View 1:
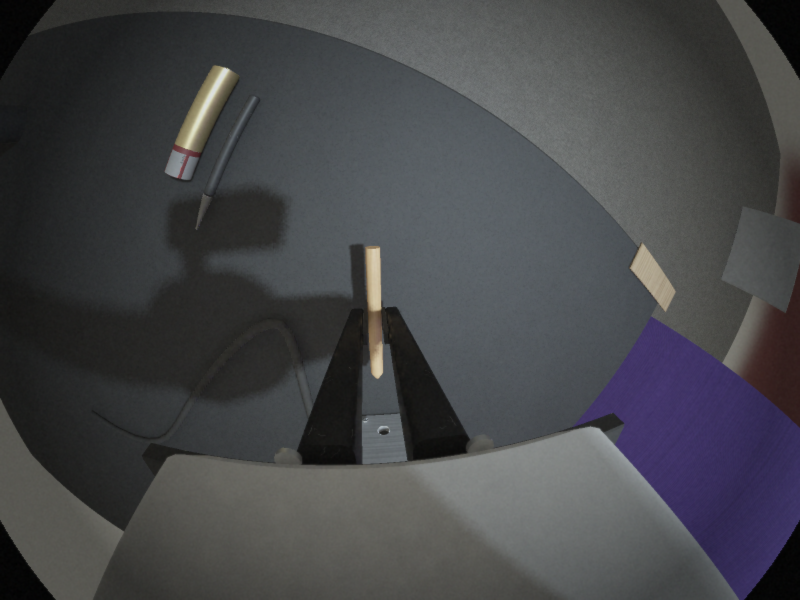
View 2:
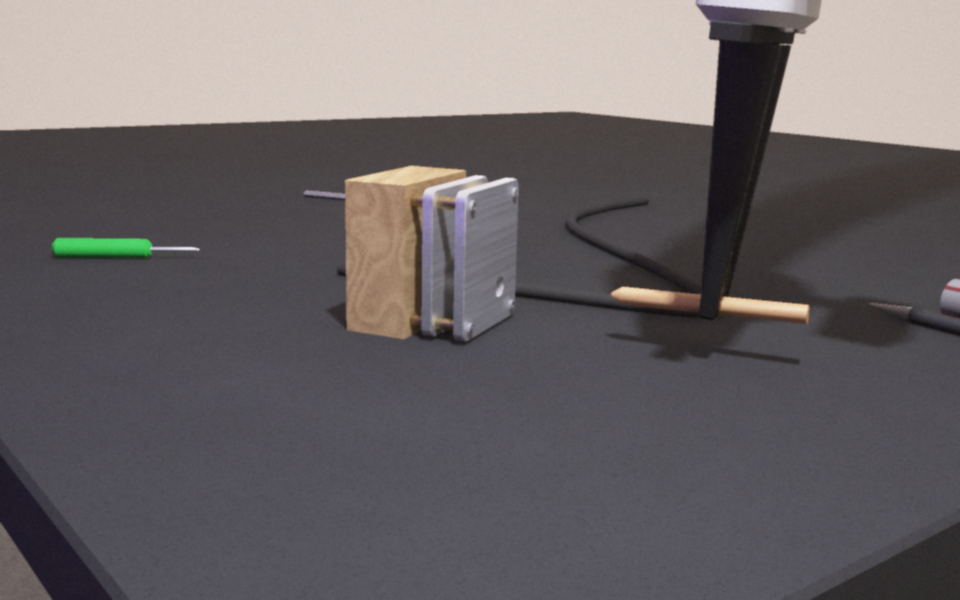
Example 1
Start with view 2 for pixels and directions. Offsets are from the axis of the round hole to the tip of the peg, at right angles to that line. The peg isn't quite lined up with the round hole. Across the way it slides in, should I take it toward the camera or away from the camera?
toward

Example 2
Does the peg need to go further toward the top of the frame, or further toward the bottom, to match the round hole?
Further toward the bottom
